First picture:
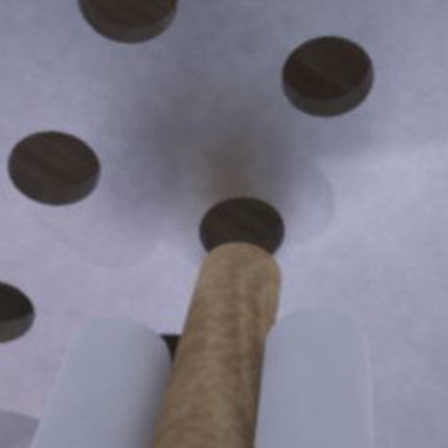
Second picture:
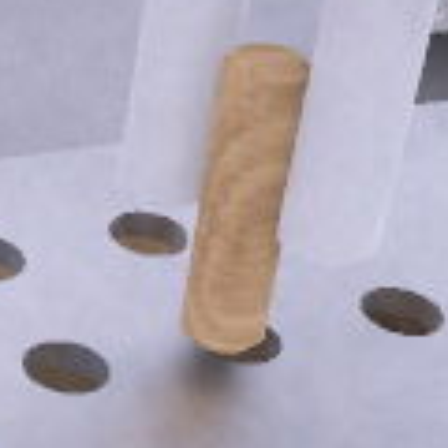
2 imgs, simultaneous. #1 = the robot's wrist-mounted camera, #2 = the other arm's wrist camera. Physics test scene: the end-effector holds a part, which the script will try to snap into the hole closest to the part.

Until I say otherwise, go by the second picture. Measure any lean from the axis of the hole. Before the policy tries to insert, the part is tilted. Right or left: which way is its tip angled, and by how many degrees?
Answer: Right, 5 degrees
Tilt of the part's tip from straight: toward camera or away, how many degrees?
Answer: Toward, 7°
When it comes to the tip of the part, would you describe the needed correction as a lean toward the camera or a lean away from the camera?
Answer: Away
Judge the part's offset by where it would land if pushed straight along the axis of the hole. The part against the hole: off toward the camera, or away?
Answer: toward the camera
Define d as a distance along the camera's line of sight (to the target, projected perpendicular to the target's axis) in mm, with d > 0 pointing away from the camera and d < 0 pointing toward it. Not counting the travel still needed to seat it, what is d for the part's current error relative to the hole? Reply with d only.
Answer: -4.2
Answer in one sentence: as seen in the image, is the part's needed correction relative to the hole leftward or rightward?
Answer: Its needed correction is rightward.
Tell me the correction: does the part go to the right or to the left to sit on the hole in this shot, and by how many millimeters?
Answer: To the right, 2.2 millimeters
